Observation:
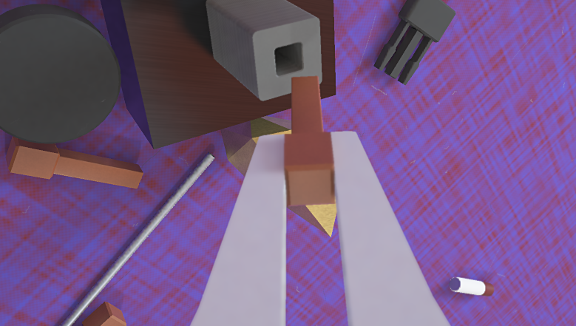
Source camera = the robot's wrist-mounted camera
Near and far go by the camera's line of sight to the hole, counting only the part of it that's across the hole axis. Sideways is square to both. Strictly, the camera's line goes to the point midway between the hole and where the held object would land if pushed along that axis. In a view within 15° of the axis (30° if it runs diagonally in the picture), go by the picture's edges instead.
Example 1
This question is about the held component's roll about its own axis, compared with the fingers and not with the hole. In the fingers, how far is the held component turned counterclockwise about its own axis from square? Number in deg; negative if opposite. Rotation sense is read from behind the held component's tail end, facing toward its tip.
0
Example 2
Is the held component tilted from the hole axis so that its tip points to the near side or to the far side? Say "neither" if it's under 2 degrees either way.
Far side
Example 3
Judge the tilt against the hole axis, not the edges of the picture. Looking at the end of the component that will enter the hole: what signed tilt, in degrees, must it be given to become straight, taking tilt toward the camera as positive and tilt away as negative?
20°
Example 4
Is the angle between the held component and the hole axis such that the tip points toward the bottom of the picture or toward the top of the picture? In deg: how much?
Up, 19 degrees
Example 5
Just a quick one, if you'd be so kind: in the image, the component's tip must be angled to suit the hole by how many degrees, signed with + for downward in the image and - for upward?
+19°
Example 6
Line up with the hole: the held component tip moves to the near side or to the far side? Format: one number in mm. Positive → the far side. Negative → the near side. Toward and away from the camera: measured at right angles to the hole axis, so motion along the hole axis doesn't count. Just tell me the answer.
-4
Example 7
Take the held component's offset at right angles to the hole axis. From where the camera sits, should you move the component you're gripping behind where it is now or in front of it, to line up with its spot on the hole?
In front
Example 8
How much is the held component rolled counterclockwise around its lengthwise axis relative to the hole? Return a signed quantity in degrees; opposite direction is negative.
0
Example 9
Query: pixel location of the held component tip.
(305, 88)
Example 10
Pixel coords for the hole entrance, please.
(289, 59)
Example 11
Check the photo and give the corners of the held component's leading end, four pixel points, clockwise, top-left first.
(291, 76), (318, 75), (319, 99), (292, 101)
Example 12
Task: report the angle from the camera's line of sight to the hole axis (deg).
34 degrees
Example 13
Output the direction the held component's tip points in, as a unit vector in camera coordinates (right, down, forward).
[-0.02, -0.55, 0.84]
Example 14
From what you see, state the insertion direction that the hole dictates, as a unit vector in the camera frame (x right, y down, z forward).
[-0.48, -0.46, 0.75]
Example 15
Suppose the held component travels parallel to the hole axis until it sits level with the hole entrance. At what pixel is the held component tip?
(290, 77)
